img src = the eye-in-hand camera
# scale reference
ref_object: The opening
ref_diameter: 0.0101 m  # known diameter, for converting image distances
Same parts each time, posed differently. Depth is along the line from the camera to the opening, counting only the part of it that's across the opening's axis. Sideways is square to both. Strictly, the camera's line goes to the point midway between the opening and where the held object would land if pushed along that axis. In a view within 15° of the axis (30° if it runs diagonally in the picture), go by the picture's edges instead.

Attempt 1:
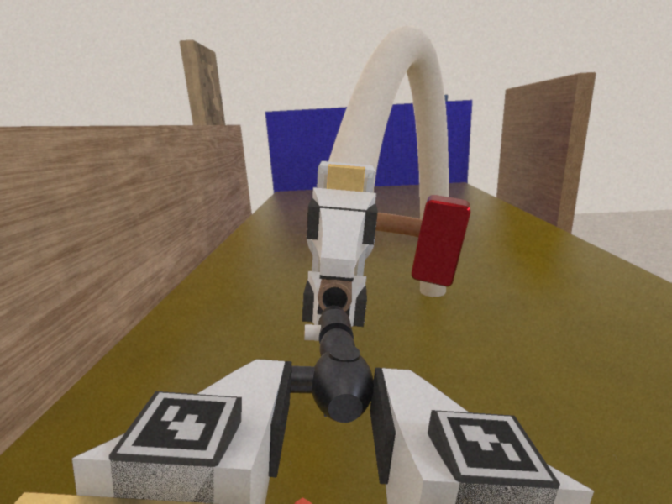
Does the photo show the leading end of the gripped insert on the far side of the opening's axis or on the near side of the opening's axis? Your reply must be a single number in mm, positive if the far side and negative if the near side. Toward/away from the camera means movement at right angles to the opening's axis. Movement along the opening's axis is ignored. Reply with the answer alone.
+3.0
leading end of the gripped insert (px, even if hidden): (333, 315)
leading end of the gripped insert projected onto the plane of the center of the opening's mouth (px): (334, 305)

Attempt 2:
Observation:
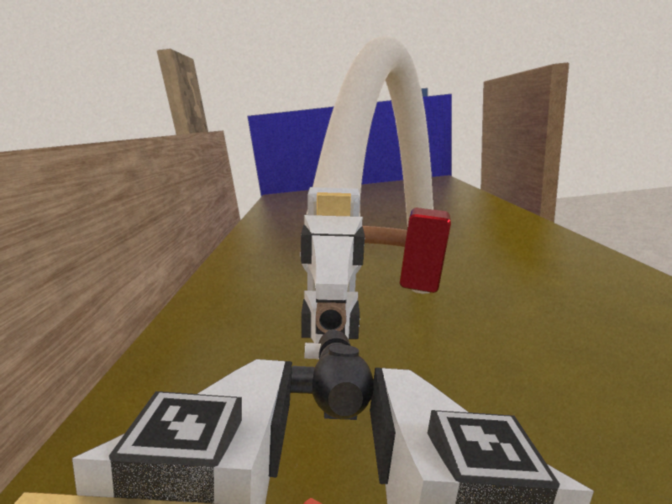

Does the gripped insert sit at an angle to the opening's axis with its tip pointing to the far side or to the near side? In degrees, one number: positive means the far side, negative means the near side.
+14

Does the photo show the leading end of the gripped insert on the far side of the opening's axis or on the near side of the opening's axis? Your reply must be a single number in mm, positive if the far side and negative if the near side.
-2.8
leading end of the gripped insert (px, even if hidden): (333, 341)
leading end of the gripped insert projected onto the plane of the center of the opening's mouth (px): (333, 314)

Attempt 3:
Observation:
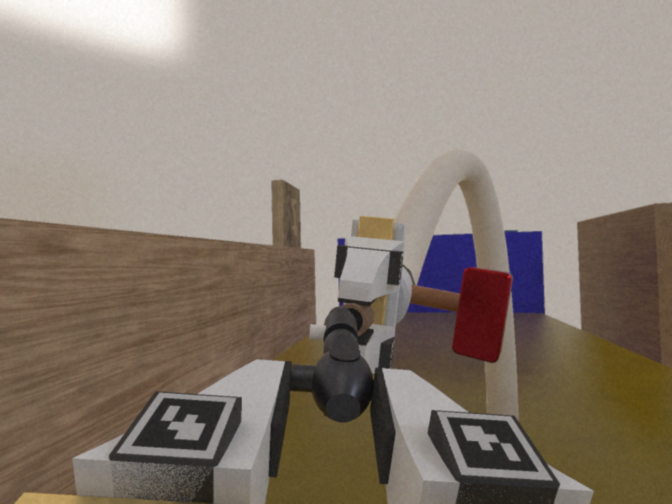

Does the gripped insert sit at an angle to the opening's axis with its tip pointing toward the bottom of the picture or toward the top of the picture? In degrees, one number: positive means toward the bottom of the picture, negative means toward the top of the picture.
-20

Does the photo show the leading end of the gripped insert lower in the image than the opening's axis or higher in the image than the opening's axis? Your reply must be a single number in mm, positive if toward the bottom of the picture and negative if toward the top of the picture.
-2.7
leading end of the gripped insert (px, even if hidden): (340, 316)
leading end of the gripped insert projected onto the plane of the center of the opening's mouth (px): (345, 314)

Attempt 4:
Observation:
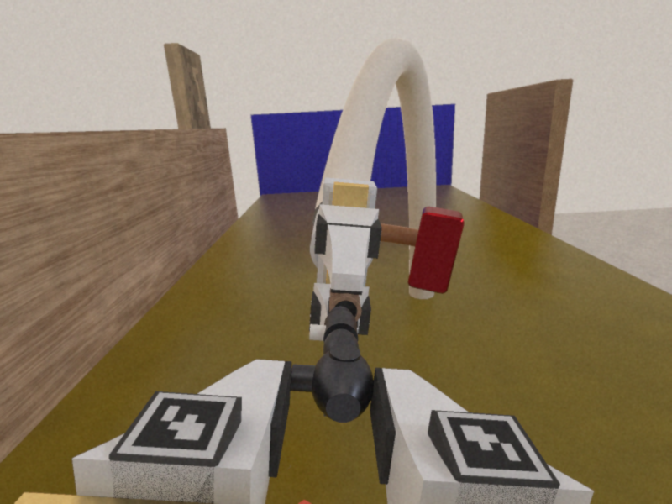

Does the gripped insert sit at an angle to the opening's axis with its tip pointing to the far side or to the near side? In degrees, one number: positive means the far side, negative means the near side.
0

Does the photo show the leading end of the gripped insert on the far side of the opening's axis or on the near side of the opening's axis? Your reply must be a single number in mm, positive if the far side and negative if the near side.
-6.3
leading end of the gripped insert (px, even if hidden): (340, 316)
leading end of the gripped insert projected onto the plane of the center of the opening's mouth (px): (339, 298)

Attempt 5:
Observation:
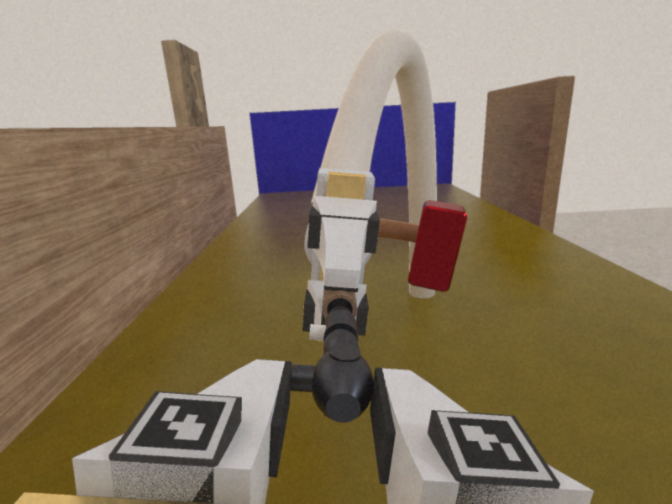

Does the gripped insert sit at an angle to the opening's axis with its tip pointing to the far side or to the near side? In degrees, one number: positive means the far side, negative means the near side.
0

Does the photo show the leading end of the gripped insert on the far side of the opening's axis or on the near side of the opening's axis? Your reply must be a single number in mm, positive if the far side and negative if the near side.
0.0
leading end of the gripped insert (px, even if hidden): (340, 316)
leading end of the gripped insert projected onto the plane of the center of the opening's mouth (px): (339, 310)

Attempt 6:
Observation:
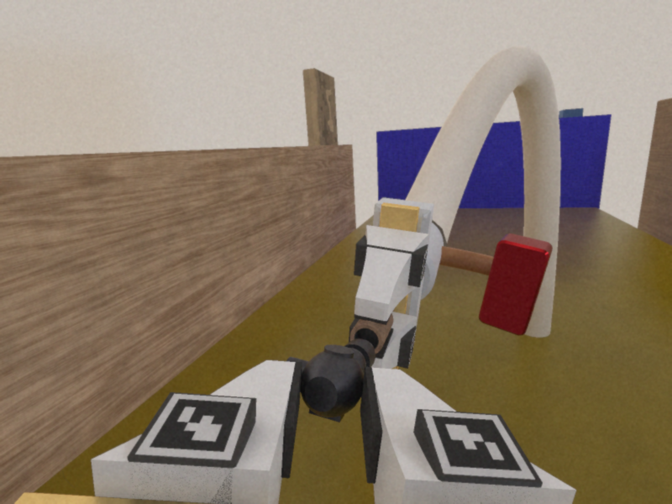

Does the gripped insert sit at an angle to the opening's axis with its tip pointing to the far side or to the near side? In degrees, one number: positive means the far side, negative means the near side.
+15

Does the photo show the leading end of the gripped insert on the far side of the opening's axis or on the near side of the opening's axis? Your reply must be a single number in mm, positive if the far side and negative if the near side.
-0.9
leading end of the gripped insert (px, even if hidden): (363, 351)
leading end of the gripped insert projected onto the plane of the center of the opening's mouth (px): (369, 339)

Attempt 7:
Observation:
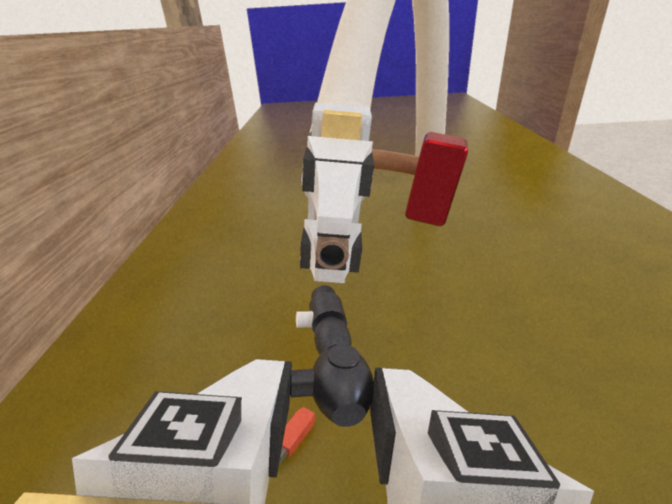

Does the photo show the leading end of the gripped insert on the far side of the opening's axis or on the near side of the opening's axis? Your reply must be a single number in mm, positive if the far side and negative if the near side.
+4.0
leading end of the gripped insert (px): (323, 295)
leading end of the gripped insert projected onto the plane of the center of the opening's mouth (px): (325, 263)

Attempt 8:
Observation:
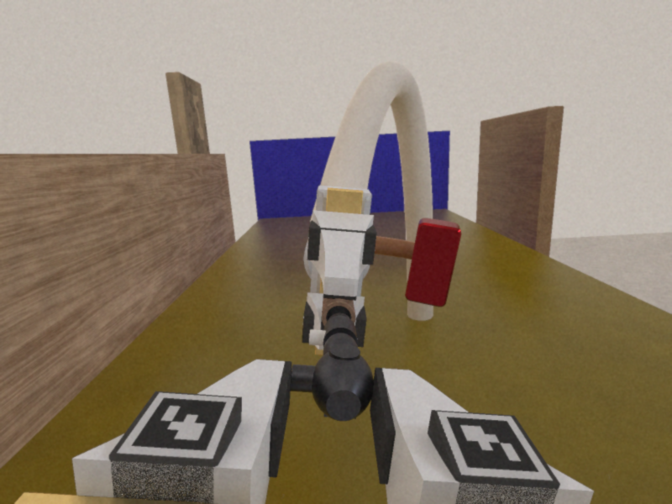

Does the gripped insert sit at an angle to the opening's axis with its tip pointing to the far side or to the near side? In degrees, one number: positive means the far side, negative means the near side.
0

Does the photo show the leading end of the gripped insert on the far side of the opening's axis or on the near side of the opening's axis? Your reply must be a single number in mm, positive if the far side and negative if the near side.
-1.4
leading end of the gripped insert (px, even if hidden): (339, 323)
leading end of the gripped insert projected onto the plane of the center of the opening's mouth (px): (339, 314)
